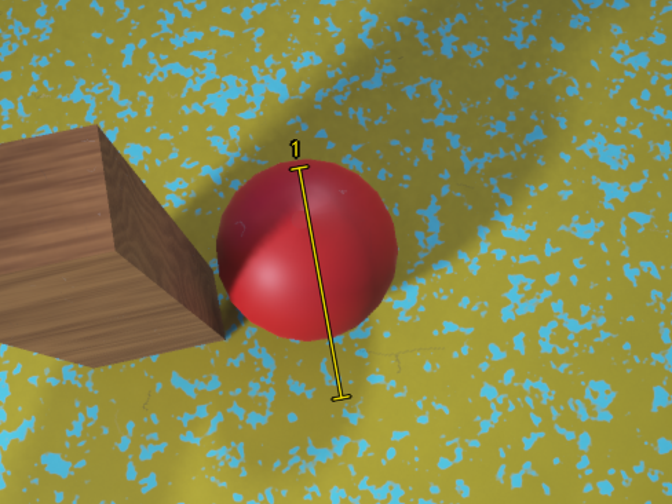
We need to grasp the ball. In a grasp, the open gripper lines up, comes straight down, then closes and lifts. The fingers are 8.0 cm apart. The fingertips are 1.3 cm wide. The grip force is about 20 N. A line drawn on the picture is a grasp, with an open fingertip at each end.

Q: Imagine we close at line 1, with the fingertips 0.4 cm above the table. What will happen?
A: It's held firmly, and lifts cleanly.
